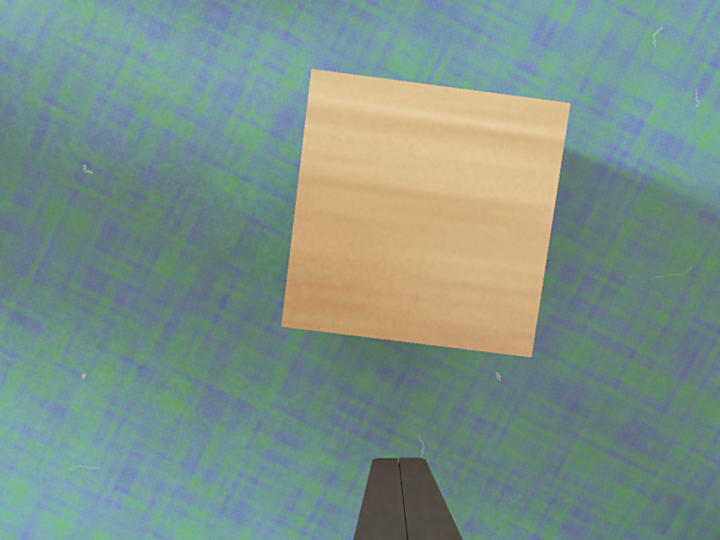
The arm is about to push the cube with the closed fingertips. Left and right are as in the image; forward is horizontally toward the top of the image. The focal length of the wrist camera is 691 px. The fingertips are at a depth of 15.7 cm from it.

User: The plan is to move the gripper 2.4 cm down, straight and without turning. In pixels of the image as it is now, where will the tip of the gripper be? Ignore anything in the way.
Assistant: [392, 428]

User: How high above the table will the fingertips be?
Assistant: 2.1 cm

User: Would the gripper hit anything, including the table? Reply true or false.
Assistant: false

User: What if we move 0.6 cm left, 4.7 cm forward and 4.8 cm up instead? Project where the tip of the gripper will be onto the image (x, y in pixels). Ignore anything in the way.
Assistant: [382, 284]

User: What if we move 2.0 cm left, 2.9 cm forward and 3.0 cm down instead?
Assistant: [314, 317]
